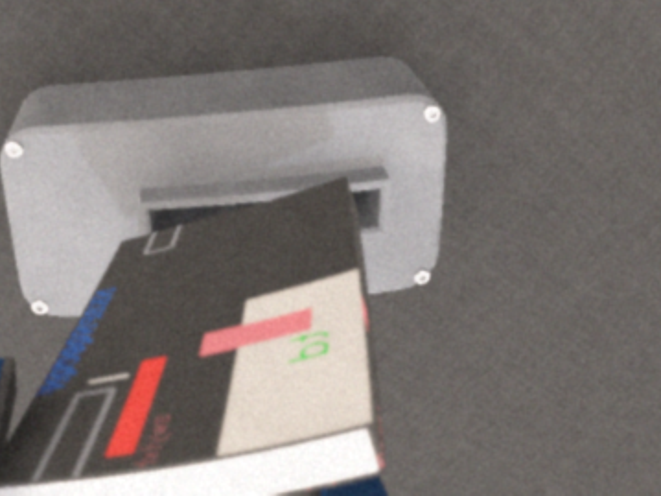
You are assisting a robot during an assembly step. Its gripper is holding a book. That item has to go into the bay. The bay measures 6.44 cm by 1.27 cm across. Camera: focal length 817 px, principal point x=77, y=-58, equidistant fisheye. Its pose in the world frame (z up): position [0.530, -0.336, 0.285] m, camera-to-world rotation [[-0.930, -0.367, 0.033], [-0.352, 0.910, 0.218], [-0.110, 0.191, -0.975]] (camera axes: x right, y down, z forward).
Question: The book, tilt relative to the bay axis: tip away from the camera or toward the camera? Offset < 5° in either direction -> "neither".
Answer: away
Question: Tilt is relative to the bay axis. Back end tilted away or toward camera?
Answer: toward
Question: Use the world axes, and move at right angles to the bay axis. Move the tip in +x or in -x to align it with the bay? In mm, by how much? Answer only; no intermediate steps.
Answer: -x, 10 mm
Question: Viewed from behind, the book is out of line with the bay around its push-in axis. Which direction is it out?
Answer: Counterclockwise
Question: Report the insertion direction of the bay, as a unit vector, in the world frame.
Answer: [0.00, 0.00, -1.00]
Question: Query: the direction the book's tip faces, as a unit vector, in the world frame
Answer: [-0.19, 0.05, -0.98]
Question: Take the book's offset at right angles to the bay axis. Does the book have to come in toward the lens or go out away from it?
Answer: out
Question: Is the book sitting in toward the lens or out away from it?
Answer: in
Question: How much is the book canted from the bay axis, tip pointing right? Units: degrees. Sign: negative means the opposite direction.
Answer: 7
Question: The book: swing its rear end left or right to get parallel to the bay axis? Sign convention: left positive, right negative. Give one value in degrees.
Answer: -7
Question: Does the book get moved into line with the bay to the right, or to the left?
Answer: right
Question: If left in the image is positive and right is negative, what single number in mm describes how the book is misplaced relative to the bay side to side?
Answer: +8 mm
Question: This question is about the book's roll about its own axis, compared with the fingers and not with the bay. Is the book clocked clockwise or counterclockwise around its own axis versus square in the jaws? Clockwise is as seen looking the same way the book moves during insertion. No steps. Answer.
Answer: counterclockwise
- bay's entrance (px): x=266, y=221
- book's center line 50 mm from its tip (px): x=216, y=324
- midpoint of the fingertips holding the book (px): x=154, y=383
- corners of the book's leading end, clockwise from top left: x=121, y=240, x=346, y=175, x=357, y=211, x=134, y=273
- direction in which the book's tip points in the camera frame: [0.27, -0.07, 0.96]
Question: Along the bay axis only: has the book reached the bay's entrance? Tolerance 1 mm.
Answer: no
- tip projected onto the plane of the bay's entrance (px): x=234, y=207
